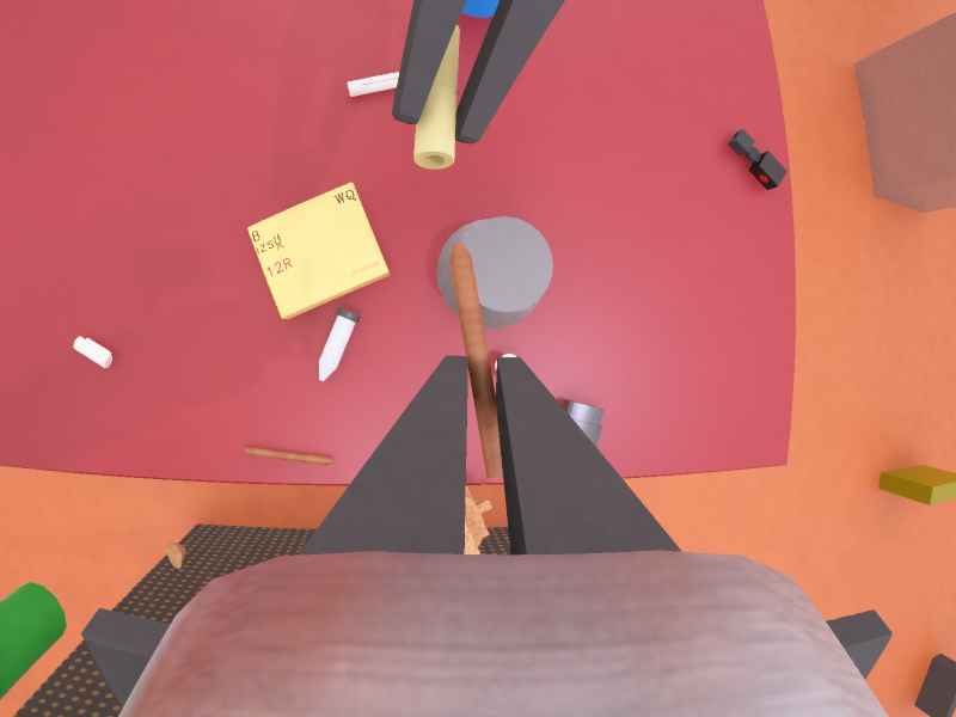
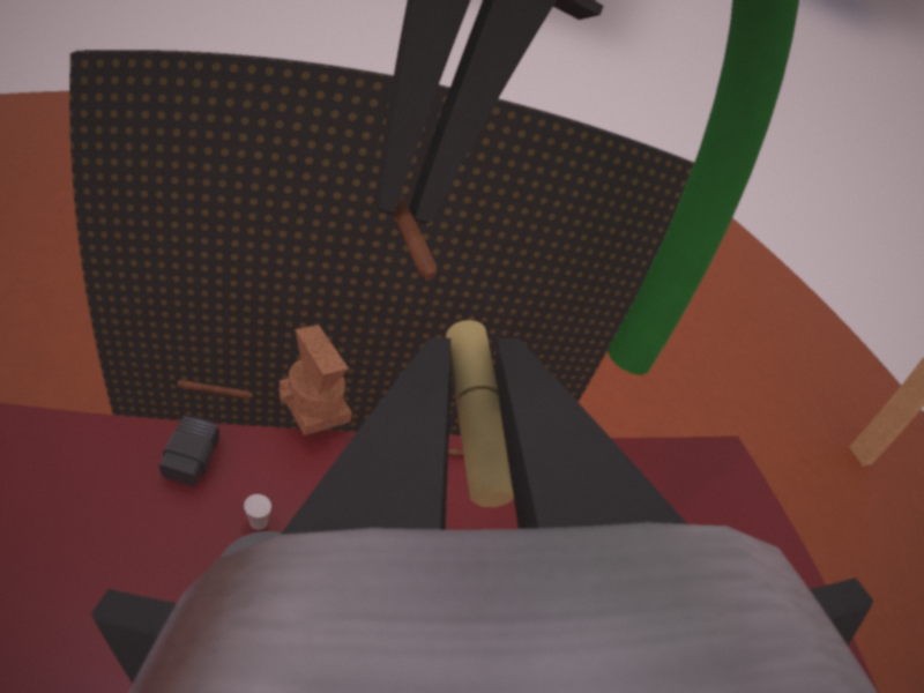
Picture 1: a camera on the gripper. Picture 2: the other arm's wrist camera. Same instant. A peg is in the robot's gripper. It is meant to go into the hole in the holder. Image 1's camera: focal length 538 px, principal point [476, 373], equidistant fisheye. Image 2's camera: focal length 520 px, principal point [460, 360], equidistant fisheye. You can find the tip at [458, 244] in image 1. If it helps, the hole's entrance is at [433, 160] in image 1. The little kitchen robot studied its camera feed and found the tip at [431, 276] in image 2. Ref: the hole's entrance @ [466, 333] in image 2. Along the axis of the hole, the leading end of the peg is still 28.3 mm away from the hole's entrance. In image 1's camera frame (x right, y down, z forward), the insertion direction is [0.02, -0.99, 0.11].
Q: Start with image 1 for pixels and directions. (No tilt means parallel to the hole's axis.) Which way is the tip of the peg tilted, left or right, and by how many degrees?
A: Left, 11 degrees
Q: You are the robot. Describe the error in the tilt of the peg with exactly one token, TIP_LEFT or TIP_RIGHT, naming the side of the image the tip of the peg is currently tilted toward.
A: TIP_LEFT
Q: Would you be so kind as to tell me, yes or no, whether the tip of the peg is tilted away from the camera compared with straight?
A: No
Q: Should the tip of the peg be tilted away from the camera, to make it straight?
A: Yes
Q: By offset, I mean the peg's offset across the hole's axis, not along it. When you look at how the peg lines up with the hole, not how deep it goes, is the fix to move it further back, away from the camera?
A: No
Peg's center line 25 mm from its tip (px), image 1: [471, 323]
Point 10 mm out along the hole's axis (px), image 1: [432, 187]
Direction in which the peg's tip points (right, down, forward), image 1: [-0.17, -0.99, 0.01]
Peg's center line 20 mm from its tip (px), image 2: [416, 243]
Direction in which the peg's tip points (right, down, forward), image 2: [0.33, 0.74, -0.59]
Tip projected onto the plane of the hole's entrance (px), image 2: [438, 333]
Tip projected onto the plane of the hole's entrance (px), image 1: [460, 165]
